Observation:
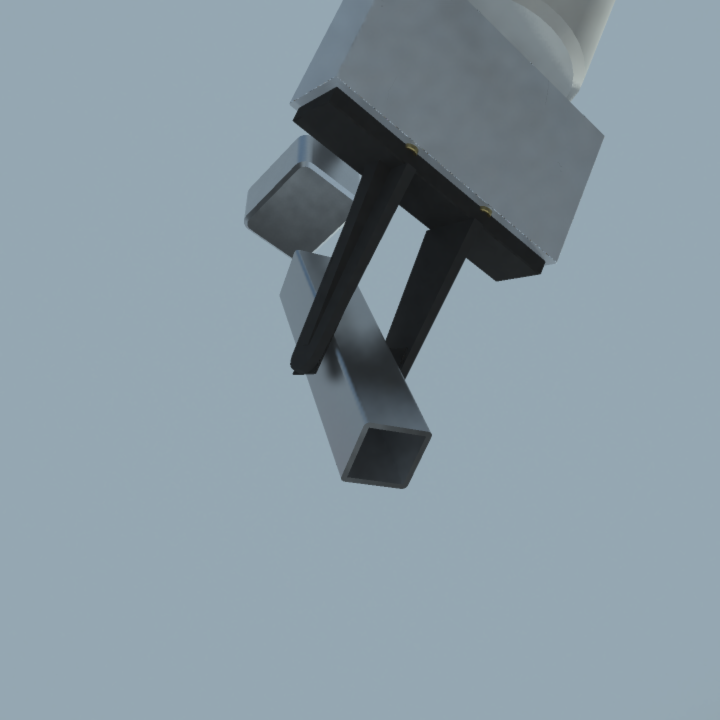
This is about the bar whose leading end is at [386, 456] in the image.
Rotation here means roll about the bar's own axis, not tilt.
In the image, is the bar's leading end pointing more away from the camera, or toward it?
Toward
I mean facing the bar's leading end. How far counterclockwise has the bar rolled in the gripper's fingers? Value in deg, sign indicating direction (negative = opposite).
20.9
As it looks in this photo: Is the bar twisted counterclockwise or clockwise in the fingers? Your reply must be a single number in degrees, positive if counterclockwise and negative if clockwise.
20.9
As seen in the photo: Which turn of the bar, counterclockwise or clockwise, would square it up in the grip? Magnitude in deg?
20.9° clockwise
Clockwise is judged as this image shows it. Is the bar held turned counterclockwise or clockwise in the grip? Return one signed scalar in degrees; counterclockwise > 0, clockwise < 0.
20.9
